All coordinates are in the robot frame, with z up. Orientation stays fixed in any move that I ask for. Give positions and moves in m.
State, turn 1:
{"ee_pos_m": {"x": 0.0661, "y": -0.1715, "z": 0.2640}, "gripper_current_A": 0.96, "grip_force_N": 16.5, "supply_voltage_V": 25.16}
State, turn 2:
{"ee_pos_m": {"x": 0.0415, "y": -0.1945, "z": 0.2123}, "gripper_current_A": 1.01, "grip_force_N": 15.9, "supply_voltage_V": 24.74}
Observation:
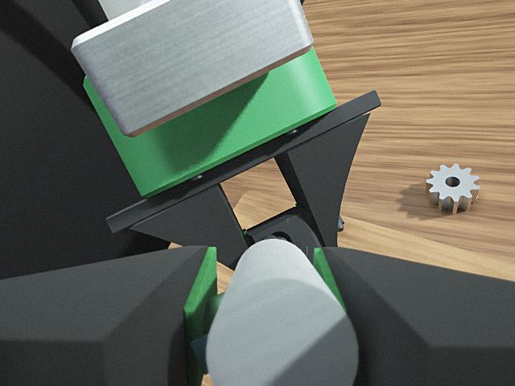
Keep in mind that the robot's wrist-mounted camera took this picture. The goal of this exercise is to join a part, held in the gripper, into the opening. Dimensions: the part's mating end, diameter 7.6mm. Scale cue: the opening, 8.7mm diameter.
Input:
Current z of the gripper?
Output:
0.2123
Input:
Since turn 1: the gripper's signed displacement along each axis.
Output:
{"x": -0.0246, "y": -0.0230, "z": -0.0517}
